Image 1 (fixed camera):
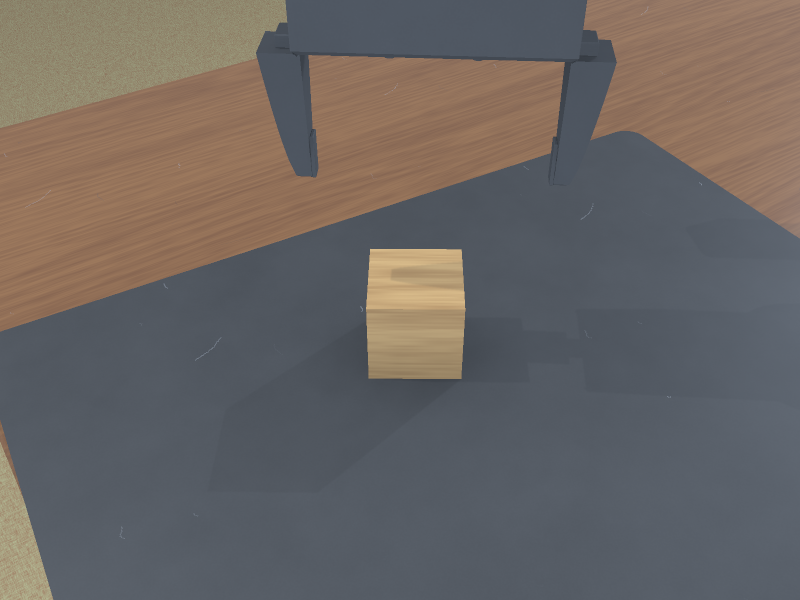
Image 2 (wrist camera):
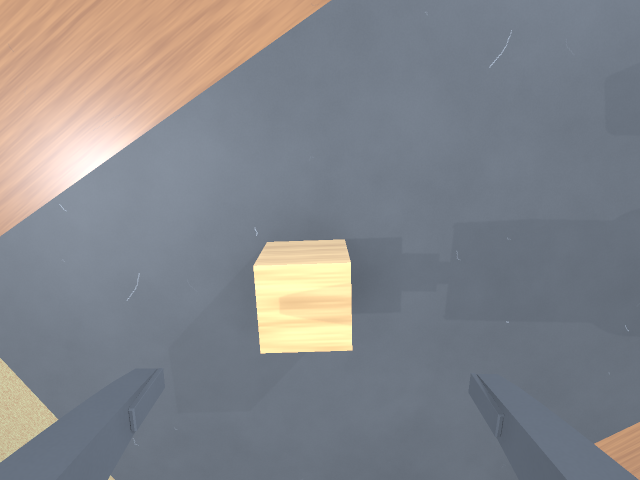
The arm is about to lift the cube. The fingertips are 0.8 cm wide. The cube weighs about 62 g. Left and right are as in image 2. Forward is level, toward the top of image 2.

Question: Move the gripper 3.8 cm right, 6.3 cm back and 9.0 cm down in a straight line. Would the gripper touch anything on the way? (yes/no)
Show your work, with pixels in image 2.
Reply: Path of the gripper's tip: [316, 380] to [380, 381]
Height above the table: 10.5 cm to 1.5 cm
Nothing is in the way.
Answer: no
